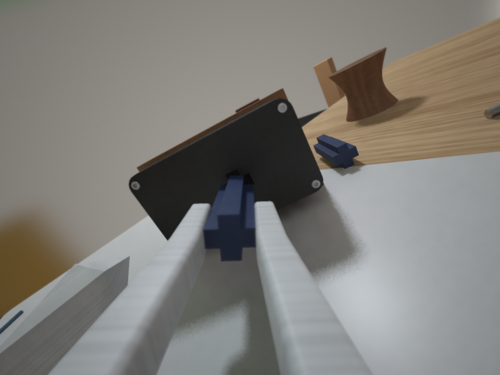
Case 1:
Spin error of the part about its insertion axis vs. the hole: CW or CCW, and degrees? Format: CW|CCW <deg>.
CW 25
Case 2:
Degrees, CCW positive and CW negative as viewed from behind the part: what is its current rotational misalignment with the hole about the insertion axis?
-25°
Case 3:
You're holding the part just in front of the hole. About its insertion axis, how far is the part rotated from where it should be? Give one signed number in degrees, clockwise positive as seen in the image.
+25°
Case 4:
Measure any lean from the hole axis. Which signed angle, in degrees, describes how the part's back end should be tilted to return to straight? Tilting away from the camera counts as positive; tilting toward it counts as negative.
+3°
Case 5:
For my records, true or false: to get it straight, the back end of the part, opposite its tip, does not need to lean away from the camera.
False
